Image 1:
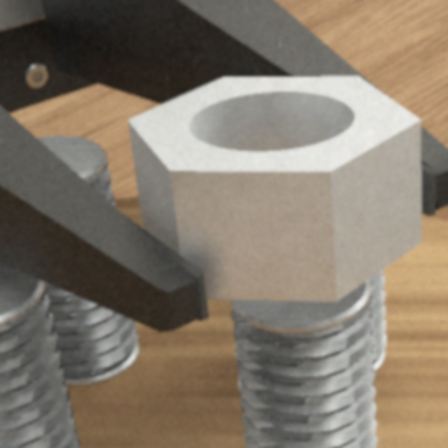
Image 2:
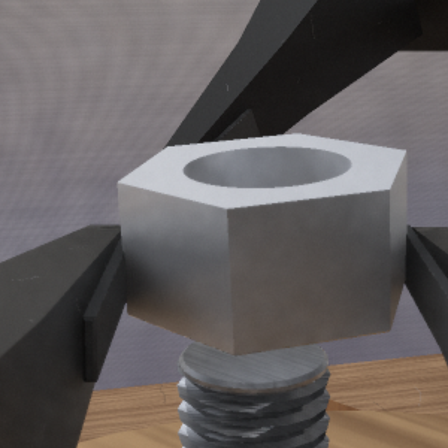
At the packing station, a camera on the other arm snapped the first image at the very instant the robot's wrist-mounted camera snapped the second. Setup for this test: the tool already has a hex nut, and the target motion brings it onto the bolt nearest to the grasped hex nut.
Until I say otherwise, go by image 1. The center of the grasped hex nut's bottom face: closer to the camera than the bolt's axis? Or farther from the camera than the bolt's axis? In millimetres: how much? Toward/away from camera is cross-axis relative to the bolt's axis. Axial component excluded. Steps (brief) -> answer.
Image 1: lower end at (281, 242), bolt at (299, 287)
Image 2: lower end at (272, 295), bolt at (253, 354)
Let g be the gap along the axis, d the offset away from image 1's camera, and s the offset to the right in image 1
s ≈ -2.0 mm
In image 1 it looks 6.0 mm out along the axis: 0.85 g + 0.52 d = 6.0
In image 2 it looks 7.3 mm out along the axis: 0.93 g - 0.31 d + 0.21 s = 7.3
Solving: g = 7.9 mm, d = -1.3 mm
Final answer: 1.3 mm closer

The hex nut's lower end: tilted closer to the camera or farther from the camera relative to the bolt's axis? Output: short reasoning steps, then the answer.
Lower end at (281, 242)
10 mm back along its center line: (276, 172)
If it were straight, that would be at (275, 174)
The difference has a component of 2.1 px farther from the camera
At about 3.52 px/mm, that's 2.1 / 3.52 = 0.6 mm
Its tail end leans asin(0.6 / 10) = 3° that way, so its lower end points closer to the camera
Final answer: closer

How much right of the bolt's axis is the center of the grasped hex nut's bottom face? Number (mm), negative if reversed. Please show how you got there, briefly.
Lower end at (281, 242), bolt at (299, 287)
Gap along the axis ≈ 7.9 mm
Pushed straight on, it lands at (285, 293)
Its miss has a component of 14.7 px left
Scale that way ≈ 7.36 px/mm
Offset = 14.7 / 7.36 = 2.0 mm
Final answer: -2.0

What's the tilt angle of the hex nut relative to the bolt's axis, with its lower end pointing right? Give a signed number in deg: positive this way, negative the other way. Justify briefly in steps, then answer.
Lower end at (281, 242)
10 mm back along its center line: (276, 172)
If it were straight, that would be at (275, 174)
The difference has a component of 0.2 px right
At about 7.86 px/mm, that's 0.2 / 7.86 = 0.0 mm
Its tail end leans asin(0.0 / 10) = 0° that way
Final answer: 0

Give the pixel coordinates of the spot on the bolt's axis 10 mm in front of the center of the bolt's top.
(295, 222)

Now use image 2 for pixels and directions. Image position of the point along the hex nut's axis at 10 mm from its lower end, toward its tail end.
(269, 220)

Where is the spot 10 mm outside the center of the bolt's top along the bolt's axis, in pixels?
(253, 279)

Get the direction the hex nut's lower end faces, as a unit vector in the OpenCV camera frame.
[0.04, 0.97, 0.25]

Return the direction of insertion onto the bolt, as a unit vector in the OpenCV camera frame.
[0.01, 0.98, 0.21]

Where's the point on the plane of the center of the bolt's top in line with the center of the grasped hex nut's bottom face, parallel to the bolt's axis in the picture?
(272, 354)
